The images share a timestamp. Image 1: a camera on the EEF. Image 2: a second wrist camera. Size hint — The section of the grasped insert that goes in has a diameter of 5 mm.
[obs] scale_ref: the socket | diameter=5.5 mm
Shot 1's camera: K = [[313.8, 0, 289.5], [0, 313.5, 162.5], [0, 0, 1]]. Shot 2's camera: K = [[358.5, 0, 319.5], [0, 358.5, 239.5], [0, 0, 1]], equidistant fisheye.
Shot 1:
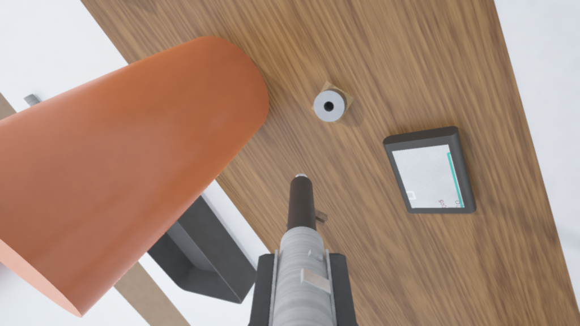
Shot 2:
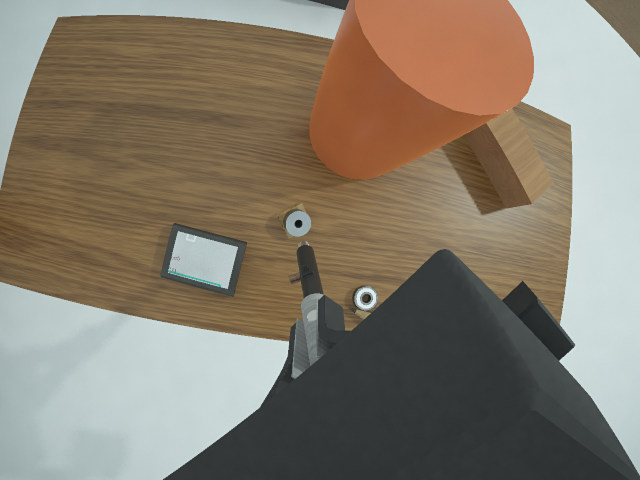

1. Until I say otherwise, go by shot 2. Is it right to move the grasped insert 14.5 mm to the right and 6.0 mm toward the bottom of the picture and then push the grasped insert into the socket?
Not yet. Tilt the grasped insert's back end 9.1° to the right and 14.7° toward the top of the picture, pivoting on its leading end. Then make that move, and guide it straight in.
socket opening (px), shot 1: [328, 106]
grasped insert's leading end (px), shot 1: [301, 179]
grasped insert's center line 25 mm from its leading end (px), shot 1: [301, 209]
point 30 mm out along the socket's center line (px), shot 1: [315, 118]
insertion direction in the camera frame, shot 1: [0.33, -0.36, 0.88]
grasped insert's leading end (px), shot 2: [303, 244]
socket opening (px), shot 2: [298, 223]
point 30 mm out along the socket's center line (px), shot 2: [310, 235]
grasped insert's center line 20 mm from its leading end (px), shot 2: [308, 268]
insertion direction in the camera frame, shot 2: [-0.30, -0.26, 0.92]
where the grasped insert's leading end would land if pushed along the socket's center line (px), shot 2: [277, 216]
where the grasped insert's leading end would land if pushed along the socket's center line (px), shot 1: [335, 132]
